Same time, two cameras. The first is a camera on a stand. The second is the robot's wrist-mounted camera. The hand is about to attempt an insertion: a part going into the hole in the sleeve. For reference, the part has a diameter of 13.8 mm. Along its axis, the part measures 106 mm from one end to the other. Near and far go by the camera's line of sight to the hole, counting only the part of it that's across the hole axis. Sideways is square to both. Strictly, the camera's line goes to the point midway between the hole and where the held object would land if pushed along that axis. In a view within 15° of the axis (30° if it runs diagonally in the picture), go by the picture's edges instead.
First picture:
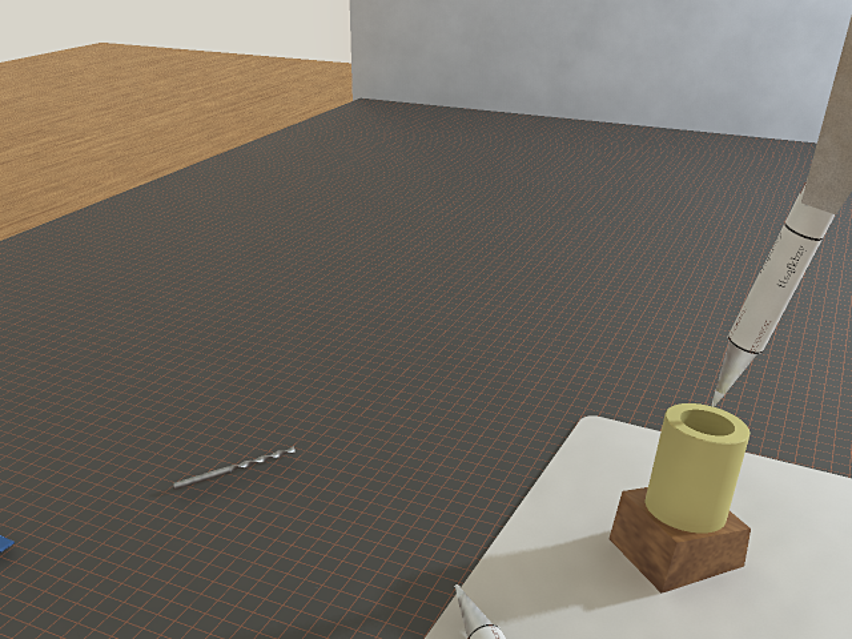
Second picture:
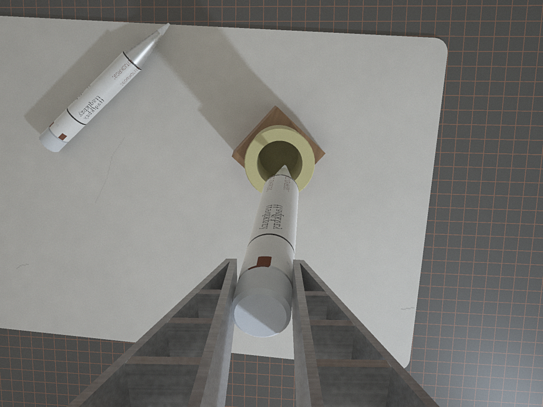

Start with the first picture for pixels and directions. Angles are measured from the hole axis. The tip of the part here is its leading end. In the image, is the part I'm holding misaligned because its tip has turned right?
No
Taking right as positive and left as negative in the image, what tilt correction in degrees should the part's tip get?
11°
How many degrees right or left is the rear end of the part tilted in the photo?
11° right.
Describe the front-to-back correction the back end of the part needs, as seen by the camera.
Leaning away from the camera
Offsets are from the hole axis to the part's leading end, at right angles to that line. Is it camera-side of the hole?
No.
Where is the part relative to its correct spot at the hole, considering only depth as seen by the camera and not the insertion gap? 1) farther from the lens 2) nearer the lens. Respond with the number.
1
